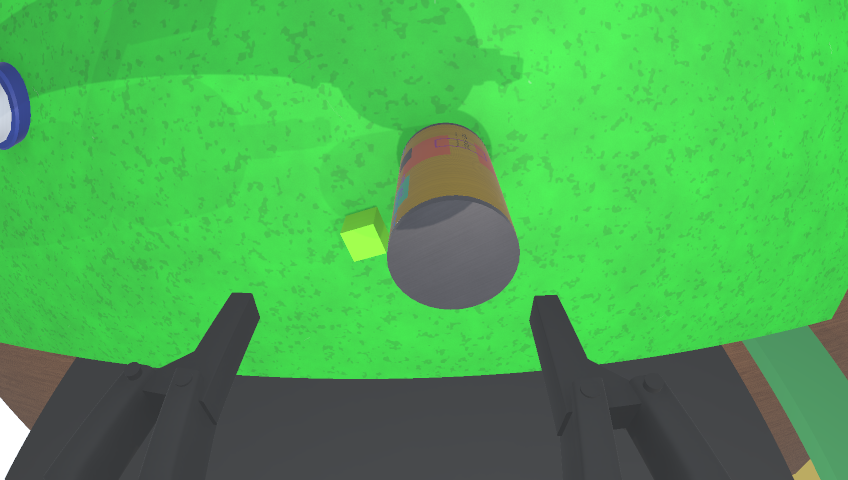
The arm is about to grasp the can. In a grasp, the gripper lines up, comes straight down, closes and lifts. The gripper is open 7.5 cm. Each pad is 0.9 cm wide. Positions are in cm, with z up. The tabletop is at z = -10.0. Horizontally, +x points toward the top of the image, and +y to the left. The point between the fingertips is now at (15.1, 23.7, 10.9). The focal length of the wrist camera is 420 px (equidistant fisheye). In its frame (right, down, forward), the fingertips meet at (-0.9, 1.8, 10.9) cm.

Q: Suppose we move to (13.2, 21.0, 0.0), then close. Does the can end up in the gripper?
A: No

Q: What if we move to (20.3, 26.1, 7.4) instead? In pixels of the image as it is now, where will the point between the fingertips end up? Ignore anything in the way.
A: (308, 82)

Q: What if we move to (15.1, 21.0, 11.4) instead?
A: (495, 322)

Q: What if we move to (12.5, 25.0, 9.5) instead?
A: (357, 341)

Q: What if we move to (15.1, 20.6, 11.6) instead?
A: (509, 327)

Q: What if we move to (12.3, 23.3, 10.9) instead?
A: (407, 378)

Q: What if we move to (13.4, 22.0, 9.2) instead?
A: (449, 315)

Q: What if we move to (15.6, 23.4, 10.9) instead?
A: (397, 296)

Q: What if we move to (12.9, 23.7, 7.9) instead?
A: (396, 300)
